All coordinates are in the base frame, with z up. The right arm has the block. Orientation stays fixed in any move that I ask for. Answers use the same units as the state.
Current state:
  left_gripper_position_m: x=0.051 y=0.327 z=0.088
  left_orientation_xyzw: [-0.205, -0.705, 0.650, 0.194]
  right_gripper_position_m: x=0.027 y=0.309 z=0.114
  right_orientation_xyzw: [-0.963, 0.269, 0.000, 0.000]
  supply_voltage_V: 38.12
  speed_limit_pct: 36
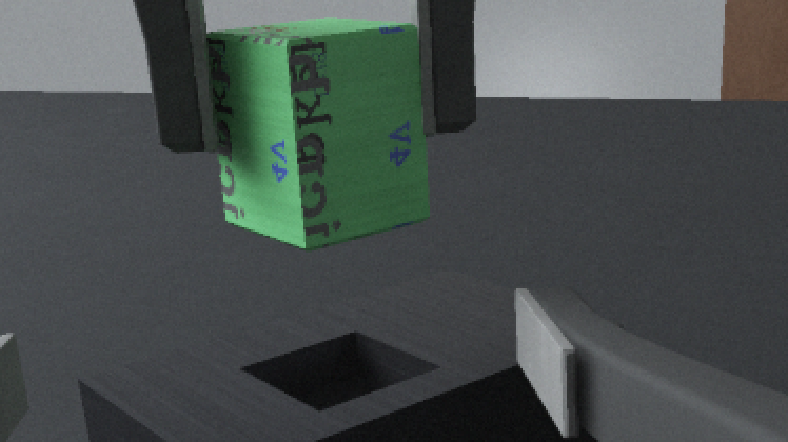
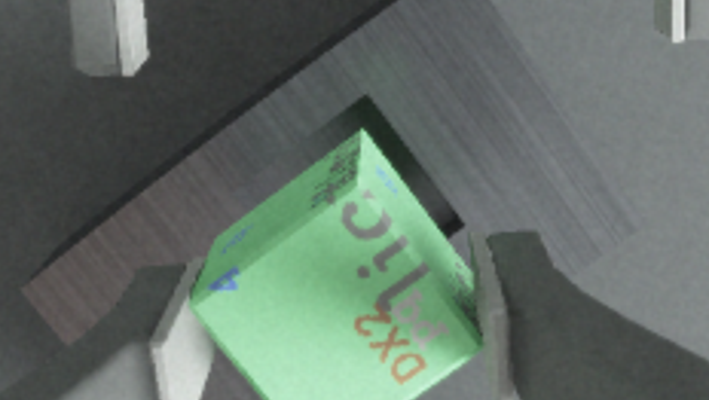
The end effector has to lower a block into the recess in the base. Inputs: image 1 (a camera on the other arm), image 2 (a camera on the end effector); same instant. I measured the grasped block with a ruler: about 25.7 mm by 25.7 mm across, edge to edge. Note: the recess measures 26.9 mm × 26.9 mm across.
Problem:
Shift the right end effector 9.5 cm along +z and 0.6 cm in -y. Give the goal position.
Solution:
x=0.027 y=0.303 z=0.209

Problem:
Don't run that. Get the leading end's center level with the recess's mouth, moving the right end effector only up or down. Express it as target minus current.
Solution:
x=0.000 y=0.000 z=-0.027
